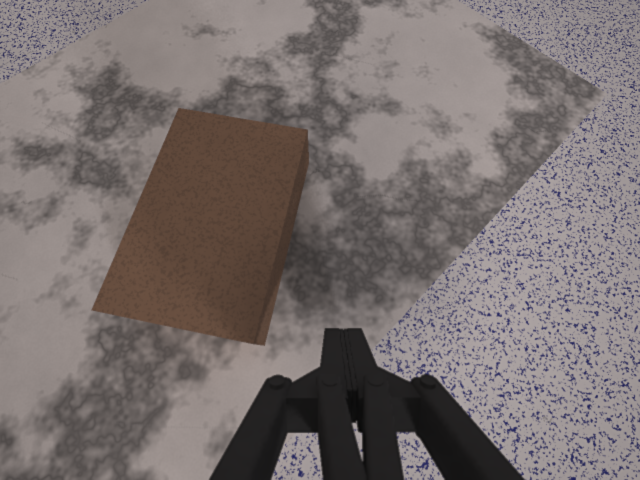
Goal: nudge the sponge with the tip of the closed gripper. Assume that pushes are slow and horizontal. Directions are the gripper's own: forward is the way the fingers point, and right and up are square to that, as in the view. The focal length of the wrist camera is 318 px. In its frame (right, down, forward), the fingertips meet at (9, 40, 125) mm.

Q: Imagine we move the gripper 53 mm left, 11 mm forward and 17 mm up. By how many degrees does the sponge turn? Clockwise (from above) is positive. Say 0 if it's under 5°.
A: 29

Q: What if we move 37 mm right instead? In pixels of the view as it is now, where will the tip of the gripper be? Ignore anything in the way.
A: (437, 341)

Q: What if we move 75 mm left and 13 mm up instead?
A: (148, 312)

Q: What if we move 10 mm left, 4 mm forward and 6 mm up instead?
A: (317, 322)

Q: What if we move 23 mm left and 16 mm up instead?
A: (283, 305)

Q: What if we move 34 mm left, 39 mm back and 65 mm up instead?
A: (209, 181)
